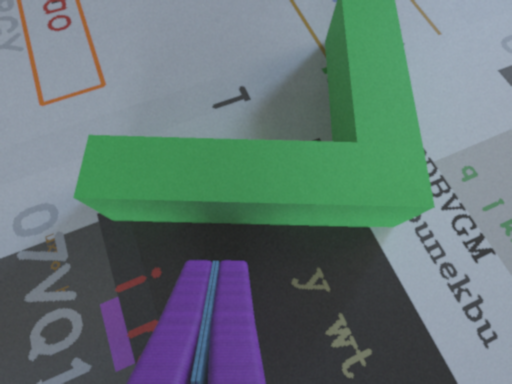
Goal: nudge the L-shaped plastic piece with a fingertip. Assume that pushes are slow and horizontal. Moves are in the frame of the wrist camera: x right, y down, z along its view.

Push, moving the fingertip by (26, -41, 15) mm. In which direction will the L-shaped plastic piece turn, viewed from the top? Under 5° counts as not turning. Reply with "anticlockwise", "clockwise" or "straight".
straight

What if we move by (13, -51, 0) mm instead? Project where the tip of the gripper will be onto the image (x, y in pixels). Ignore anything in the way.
(259, 128)

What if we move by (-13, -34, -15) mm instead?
(159, 181)
